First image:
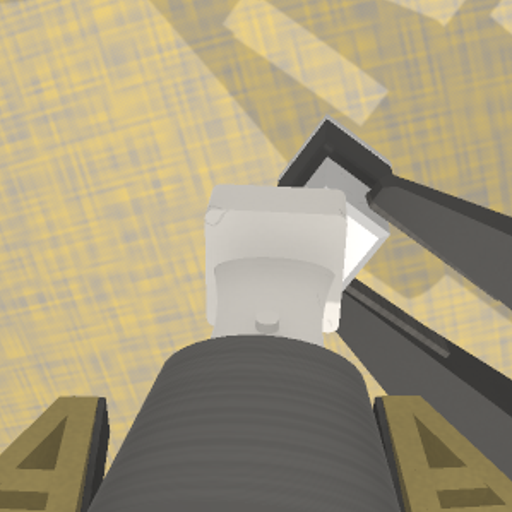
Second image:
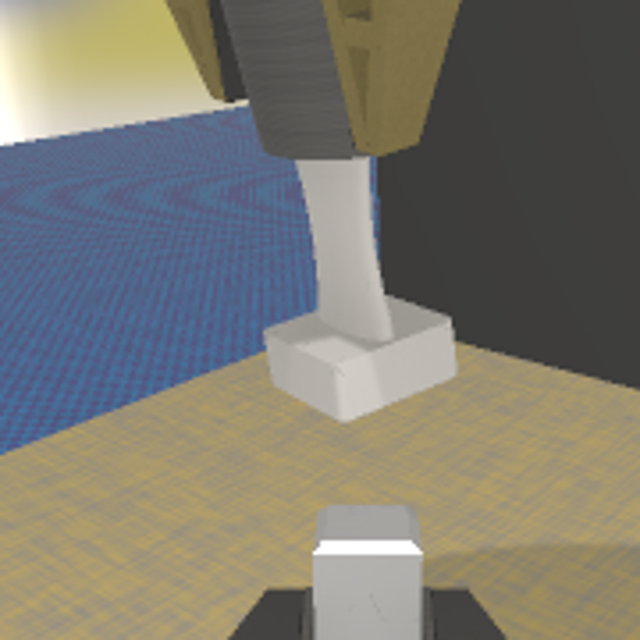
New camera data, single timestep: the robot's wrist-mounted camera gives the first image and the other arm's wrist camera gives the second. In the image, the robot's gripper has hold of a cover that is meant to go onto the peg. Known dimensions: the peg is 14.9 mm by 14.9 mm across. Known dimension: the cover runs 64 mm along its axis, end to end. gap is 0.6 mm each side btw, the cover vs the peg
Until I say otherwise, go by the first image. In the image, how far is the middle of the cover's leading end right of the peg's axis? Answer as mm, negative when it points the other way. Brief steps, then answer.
Leading end at (277, 244), peg at (333, 244)
Gap along the axis ≈ 17.9 mm
Pushed straight on, it lands at (284, 211)
Its miss has a component of 52.4 px left
Scale that way ≈ 5.53 px/mm
Offset = 52.4 / 5.53 = 9.5 mm
=> -9.5

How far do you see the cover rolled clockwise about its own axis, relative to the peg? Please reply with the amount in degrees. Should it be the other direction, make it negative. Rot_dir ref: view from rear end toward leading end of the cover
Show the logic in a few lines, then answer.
Across its leading end, its midline runs from (212, 241) to (342, 247)
Matched to the peg, that would run from (223, 209) to (328, 278)
So it's rolled about 34° counterclockwise
=> -34

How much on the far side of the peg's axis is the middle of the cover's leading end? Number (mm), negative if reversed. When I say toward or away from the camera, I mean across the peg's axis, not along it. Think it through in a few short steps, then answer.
The first image: leading end at (277, 244), peg at (333, 244)
The second image: leading end at (363, 380), peg at (367, 522)
Let g be the gap along the axis, d the offset away from the first image's camera, and s the offset to the right in the first image
s ≈ -9.5 mm
In the first image it looks 0.3 mm out along the axis: 0.32 g + 0.94 d + 0.09 s = 0.3
In the second image it looks 20.7 mm out along the axis: 0.91 g - 0.21 d - 0.35 s = 20.7
Solving: g = 18.0 mm, d = -4.9 mm
=> -4.9

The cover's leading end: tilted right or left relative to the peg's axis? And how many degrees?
2° left

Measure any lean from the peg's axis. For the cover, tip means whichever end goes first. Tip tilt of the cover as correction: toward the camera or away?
As correction, the tip should be tilted 10° away from the camera.

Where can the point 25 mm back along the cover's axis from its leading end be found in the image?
(267, 336)

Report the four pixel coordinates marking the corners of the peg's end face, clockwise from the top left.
(327, 200), (378, 238), (339, 286), (288, 249)

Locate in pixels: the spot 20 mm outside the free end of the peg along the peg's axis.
(332, 284)

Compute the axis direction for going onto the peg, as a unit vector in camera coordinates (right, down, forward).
[0.14, -0.35, 0.93]

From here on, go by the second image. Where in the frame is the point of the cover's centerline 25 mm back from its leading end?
(339, 217)

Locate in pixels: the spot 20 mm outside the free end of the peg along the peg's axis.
(367, 388)

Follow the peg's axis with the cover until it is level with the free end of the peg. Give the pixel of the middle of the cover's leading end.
(363, 493)
